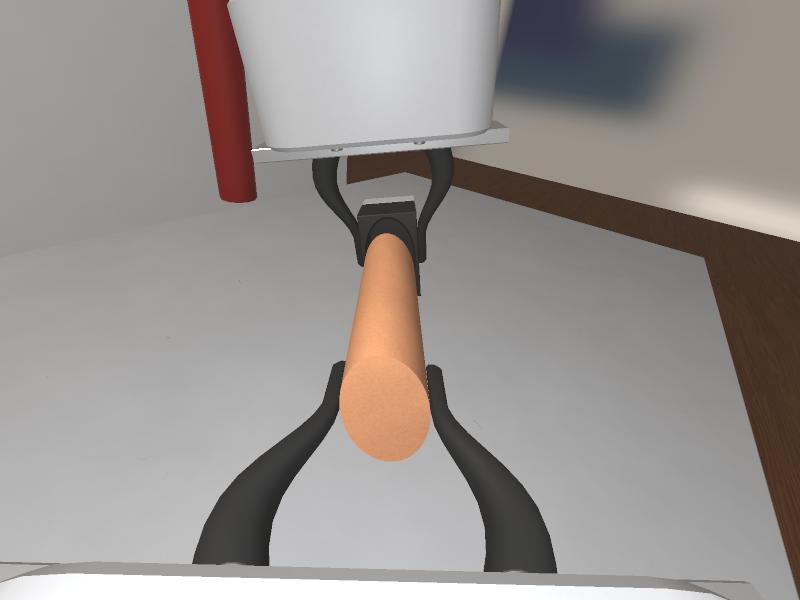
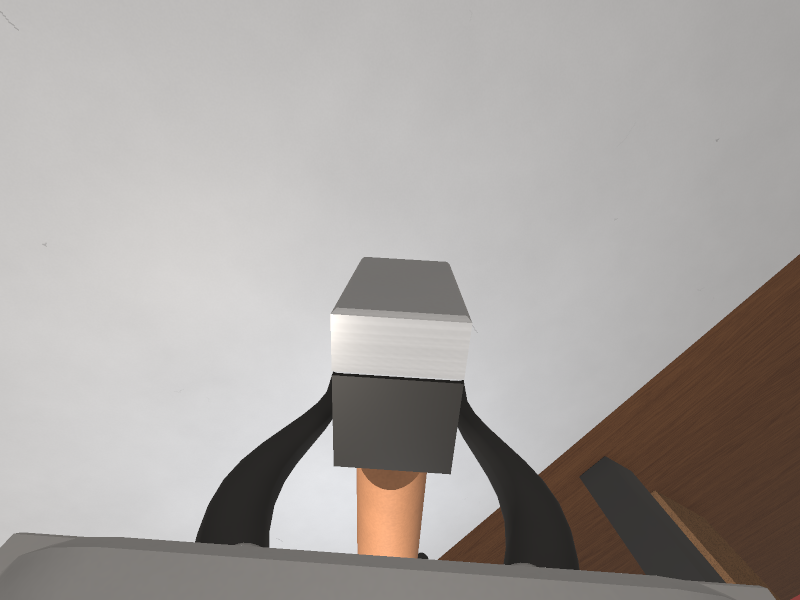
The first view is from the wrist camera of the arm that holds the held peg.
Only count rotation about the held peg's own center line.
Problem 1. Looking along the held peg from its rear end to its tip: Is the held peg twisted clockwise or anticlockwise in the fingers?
Anticlockwise
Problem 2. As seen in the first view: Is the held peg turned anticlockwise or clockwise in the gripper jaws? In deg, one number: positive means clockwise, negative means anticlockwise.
-9
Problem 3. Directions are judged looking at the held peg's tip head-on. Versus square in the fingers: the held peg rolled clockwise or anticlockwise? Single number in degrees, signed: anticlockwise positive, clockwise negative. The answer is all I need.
-9
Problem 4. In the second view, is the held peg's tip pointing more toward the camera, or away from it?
Toward
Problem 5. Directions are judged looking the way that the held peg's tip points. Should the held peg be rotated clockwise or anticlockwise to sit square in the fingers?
Clockwise
